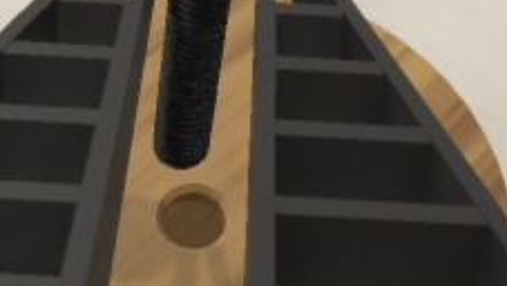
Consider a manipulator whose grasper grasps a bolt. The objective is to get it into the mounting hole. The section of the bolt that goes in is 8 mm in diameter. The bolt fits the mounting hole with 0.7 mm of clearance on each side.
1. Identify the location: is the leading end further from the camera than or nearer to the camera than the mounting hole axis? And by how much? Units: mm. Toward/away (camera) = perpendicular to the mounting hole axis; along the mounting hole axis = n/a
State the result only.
nearer, 0.9 mm
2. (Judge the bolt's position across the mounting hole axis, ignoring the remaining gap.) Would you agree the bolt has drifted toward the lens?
Yes
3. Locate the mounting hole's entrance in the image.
[194, 216]
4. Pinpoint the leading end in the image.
[180, 146]
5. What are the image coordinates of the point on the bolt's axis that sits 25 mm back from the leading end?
[196, 23]
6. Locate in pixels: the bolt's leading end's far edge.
[184, 124]
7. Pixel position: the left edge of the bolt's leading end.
[153, 143]
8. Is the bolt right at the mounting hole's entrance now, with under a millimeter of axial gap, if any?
no
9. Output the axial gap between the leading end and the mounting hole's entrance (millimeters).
17.2 mm
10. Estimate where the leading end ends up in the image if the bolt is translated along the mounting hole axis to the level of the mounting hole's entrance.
[171, 219]
